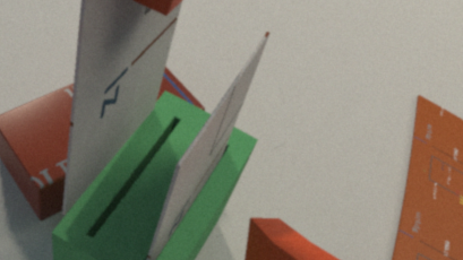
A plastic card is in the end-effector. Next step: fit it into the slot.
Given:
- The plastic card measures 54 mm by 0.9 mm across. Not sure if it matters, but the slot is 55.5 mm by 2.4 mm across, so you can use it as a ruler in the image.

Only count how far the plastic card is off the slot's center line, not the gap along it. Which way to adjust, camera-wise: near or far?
Near.
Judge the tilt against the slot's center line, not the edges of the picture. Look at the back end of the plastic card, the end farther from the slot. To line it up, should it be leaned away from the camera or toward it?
Toward it
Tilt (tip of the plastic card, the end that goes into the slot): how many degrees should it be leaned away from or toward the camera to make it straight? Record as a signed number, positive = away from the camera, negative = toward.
2°
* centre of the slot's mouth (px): (137, 172)
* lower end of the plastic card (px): (112, 156)
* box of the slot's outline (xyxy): [86, 116, 180, 237]
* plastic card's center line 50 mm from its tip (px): (135, 37)
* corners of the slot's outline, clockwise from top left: (174, 116), (180, 119), (92, 237), (86, 233)
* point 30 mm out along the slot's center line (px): (149, 111)
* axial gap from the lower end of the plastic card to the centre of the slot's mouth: 1.3 mm
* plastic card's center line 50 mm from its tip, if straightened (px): (126, 40)
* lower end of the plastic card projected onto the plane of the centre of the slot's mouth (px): (111, 159)
